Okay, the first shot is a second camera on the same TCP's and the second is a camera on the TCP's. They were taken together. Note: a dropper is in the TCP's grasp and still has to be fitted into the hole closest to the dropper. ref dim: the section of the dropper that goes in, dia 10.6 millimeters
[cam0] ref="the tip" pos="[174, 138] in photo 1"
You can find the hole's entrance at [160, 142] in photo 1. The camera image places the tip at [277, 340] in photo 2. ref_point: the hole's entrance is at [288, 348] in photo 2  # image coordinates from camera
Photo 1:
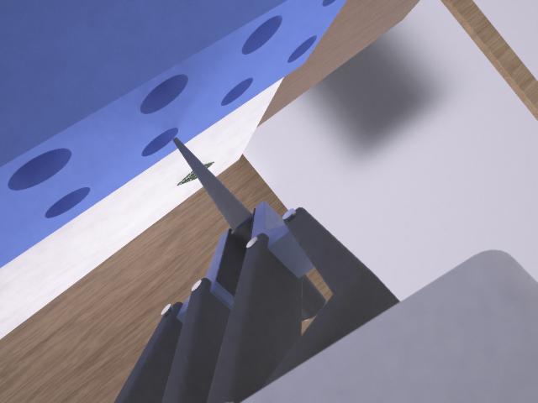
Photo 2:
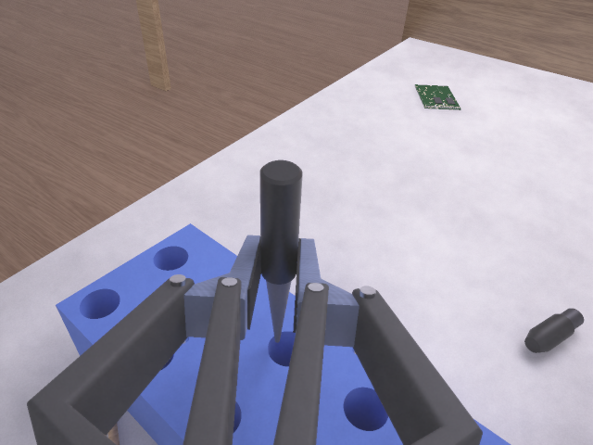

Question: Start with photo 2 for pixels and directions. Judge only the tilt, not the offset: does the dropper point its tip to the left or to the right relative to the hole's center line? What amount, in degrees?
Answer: 0 deg
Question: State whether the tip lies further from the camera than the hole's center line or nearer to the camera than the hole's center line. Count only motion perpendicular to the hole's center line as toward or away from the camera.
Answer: Further
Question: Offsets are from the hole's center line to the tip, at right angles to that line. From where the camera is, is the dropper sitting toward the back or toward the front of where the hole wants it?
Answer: back
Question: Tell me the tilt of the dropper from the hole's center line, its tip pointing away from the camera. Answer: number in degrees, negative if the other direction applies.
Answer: 0
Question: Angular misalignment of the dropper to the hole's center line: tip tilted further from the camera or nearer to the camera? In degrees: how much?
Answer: 0 deg
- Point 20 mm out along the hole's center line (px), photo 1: [191, 180]
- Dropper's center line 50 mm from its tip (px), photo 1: [252, 234]
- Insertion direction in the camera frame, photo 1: [-0.63, -0.78, -0.01]
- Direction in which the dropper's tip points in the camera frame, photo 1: [-0.63, -0.78, -0.01]
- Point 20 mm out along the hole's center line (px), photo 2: [289, 320]
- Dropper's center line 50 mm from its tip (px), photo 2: [279, 261]
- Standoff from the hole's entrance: 2.3 mm
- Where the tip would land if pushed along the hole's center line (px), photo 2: [277, 343]
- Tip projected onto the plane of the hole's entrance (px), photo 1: [170, 134]
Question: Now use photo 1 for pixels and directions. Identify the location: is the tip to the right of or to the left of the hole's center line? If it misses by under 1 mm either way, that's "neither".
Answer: Right
